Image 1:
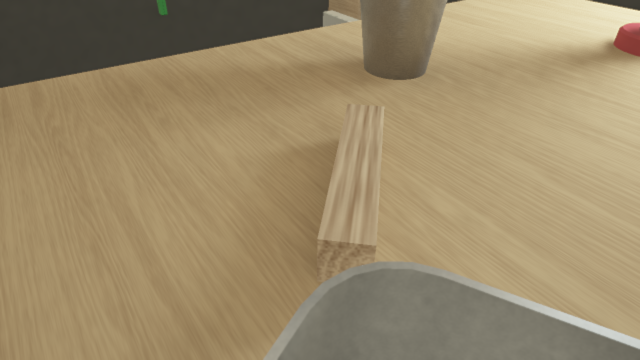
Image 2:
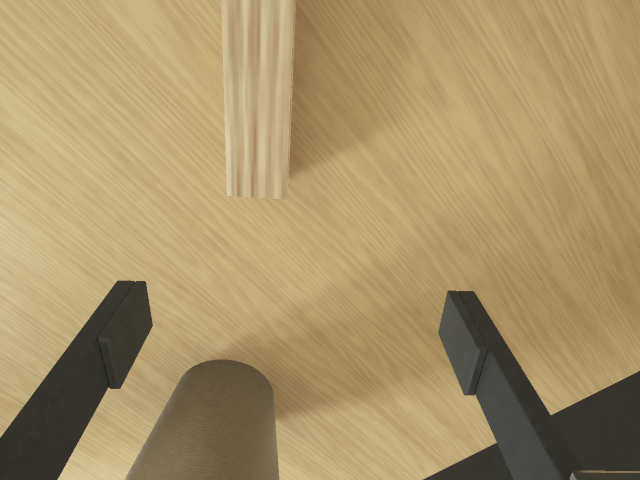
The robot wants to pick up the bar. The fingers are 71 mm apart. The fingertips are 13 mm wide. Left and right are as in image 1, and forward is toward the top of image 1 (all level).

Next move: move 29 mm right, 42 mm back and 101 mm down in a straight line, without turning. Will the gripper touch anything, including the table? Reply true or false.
false
